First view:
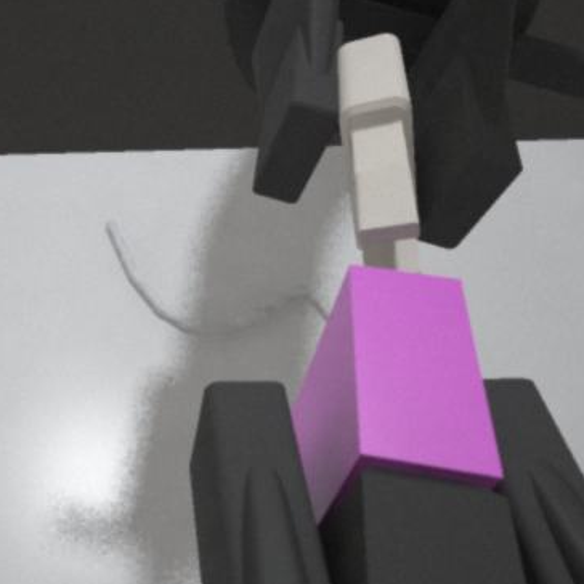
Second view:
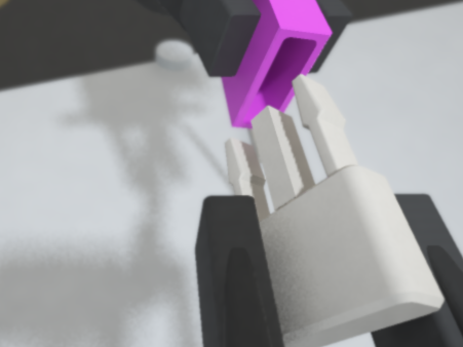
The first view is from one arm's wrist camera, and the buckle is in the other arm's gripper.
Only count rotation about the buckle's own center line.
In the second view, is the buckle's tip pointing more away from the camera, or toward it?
Away
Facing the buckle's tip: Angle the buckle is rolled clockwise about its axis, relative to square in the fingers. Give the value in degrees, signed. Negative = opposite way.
-31
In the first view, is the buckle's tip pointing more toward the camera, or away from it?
Toward
